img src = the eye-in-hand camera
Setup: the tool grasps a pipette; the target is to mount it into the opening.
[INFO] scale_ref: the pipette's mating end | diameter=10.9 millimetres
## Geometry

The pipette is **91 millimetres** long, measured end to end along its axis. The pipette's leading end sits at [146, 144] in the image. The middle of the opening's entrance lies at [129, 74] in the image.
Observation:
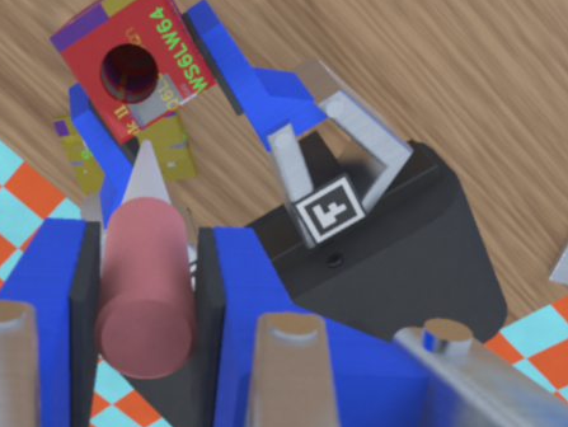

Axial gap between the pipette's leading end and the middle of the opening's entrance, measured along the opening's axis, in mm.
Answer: Can't tell exactly from nearly end-on: roughly 0 to 8 mm. A look from the side would help.

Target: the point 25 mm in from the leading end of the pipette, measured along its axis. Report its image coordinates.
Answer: [146, 177]

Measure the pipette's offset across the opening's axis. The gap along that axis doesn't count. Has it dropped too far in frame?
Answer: Yes

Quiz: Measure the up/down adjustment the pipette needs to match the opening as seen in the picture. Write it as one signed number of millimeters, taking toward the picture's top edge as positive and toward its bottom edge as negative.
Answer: +14.9 mm

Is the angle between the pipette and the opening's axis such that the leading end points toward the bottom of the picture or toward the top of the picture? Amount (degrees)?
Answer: 1 degree up

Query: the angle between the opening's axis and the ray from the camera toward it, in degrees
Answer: 9

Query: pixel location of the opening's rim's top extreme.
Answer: [128, 43]

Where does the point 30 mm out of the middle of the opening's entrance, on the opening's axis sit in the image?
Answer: [124, 99]

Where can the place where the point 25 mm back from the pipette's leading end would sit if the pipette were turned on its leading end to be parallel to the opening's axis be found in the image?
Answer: [144, 175]

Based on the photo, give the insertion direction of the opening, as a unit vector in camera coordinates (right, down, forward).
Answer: [-0.06, -0.45, 0.89]

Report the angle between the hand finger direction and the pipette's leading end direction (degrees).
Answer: 1

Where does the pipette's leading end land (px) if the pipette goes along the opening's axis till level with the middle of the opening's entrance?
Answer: [146, 138]

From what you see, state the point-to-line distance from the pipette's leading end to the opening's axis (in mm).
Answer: 15.3
